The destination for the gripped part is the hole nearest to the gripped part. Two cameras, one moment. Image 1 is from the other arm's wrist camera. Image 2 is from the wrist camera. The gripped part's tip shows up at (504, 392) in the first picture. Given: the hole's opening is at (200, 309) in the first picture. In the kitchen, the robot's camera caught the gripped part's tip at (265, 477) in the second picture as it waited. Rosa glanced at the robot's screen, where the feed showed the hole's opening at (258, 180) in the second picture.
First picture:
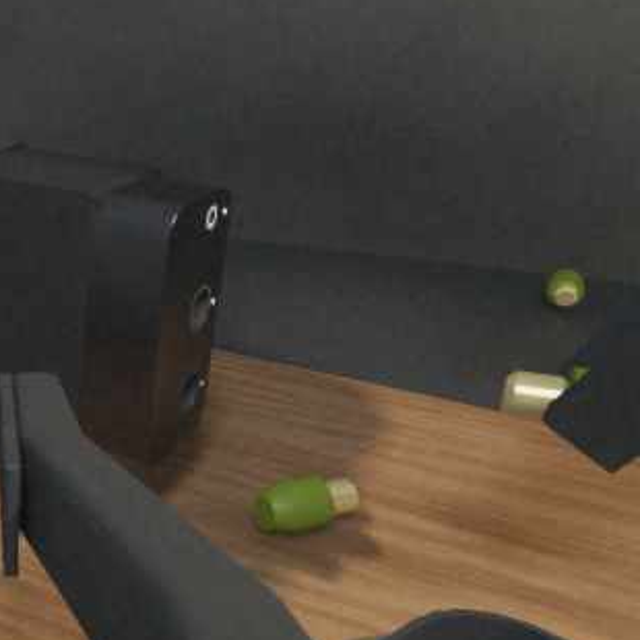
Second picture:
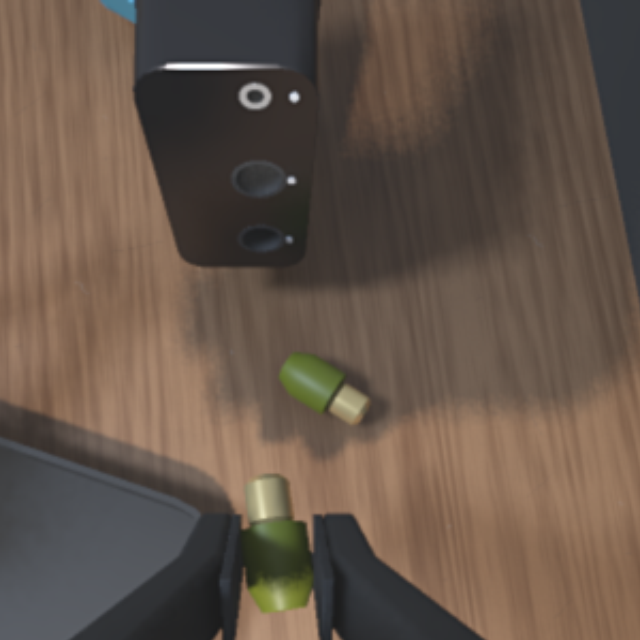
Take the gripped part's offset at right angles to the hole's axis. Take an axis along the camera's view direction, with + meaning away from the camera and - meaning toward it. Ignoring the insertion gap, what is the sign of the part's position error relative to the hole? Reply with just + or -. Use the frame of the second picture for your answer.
+

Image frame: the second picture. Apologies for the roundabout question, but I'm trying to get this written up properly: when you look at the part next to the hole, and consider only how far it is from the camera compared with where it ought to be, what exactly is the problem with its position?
It's too far from the camera

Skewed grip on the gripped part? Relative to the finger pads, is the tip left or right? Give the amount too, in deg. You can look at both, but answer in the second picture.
8° left

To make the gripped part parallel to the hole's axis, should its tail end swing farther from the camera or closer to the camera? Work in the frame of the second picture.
farther

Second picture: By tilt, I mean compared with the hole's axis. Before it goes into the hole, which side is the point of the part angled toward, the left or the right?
It's angled toward the left.

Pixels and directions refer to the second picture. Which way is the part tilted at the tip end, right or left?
Left
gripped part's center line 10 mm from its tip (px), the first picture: (548, 399)
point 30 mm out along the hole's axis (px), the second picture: (258, 279)
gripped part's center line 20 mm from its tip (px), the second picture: (276, 550)
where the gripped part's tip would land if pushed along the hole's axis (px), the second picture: (266, 187)
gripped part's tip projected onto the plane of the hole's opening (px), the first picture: (201, 317)
